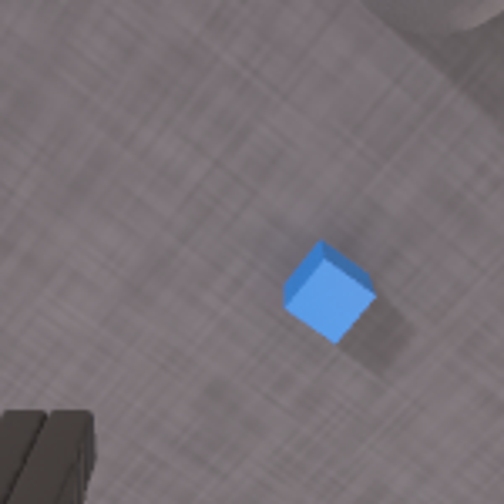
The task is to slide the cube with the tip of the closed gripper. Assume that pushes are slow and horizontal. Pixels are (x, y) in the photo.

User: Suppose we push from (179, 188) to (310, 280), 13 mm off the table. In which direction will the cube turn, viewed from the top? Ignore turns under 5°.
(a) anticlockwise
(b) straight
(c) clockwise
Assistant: b
